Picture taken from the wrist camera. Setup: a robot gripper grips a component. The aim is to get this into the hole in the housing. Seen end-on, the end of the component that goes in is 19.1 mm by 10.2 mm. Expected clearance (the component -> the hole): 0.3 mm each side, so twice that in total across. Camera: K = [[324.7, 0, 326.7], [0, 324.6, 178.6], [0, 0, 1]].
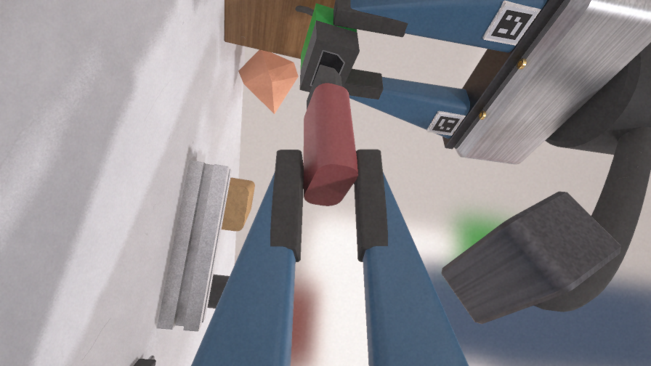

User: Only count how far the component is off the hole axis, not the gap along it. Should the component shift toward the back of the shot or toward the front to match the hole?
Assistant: Toward the back
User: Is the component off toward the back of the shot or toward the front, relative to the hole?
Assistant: Toward the front
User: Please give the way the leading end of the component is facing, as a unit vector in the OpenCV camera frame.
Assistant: [-0.04, -0.80, 0.60]
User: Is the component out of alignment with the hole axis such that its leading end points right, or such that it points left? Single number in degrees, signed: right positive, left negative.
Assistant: -1.0
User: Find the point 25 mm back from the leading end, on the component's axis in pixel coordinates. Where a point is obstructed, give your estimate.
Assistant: (326, 127)
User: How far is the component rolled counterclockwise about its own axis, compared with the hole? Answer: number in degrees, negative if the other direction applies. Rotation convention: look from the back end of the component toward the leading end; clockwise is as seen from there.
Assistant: -1.1
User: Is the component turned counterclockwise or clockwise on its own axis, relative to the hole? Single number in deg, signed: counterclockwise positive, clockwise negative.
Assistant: -1.1
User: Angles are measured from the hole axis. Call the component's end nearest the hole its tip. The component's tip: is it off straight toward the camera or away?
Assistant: Away, by 2.8°.
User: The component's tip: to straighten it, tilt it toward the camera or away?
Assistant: Toward, by 2.8°.
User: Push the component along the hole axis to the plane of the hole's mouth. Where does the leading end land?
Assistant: (323, 60)
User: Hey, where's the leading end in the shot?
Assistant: (324, 86)
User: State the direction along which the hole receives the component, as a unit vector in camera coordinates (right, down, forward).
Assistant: [-0.02, -0.83, 0.56]
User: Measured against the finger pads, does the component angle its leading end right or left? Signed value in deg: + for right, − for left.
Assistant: -2.3
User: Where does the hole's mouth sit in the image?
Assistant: (328, 71)
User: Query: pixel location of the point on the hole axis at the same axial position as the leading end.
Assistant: (328, 97)
